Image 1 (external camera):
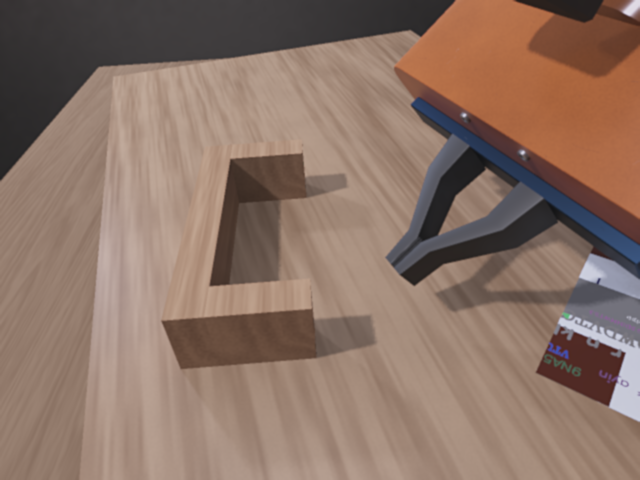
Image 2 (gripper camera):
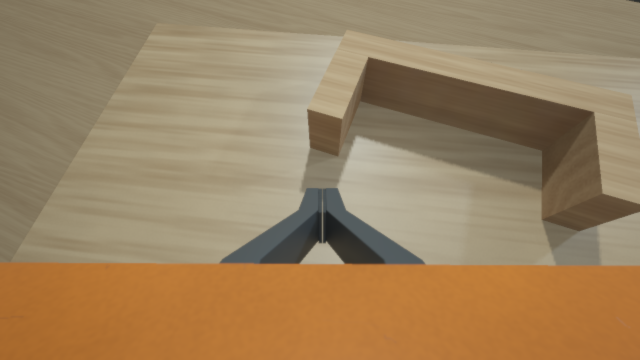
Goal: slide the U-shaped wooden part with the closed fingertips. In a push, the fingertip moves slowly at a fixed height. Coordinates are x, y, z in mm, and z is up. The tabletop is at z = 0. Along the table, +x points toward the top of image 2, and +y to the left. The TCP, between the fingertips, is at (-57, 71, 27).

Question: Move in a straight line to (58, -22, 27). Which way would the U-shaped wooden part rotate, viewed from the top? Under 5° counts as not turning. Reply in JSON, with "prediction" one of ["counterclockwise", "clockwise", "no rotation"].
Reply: {"prediction": "clockwise"}

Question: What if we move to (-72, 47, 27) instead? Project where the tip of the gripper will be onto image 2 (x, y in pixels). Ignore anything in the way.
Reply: (386, 238)

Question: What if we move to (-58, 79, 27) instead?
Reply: (302, 205)
